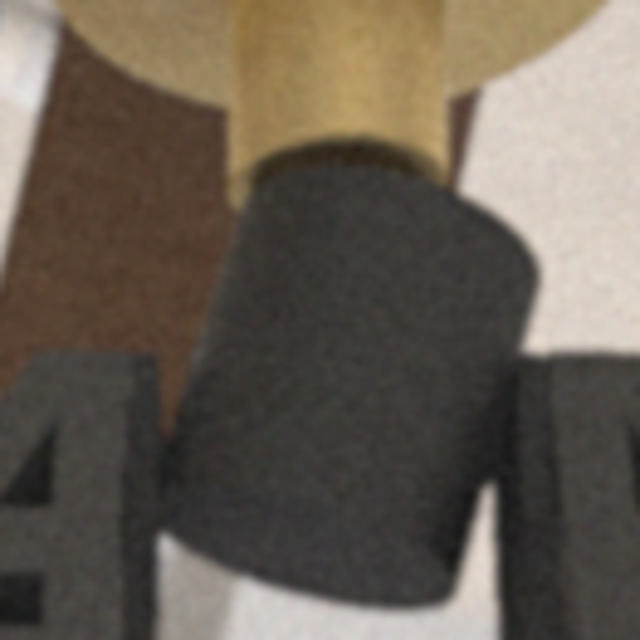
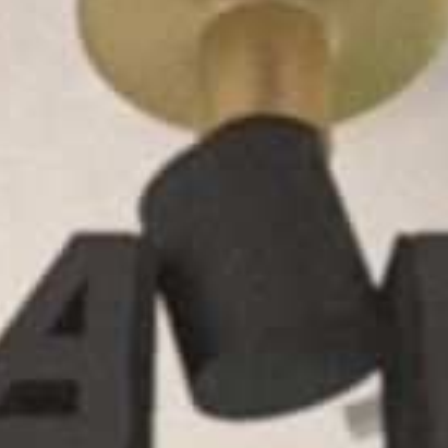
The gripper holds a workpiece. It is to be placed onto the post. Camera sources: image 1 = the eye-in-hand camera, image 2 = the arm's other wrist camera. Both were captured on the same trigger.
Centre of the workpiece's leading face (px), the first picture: (389, 247)
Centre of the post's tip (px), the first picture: (337, 192)
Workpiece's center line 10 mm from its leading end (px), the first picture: (338, 421)
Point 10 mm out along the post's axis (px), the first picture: (338, 370)
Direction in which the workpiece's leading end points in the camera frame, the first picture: [0.30, -0.93, 0.22]
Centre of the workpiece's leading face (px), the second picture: (231, 189)
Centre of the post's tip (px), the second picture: (263, 156)
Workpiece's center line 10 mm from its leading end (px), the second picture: (265, 292)
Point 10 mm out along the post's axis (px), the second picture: (265, 260)
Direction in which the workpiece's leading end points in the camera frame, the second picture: [-0.22, -0.87, 0.43]
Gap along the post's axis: 0.0032 m
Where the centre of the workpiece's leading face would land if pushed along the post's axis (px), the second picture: (231, 157)
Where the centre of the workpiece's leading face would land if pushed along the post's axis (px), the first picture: (389, 191)
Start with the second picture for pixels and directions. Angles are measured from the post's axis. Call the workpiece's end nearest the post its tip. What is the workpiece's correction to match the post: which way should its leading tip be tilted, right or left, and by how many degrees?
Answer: Right, 16 degrees
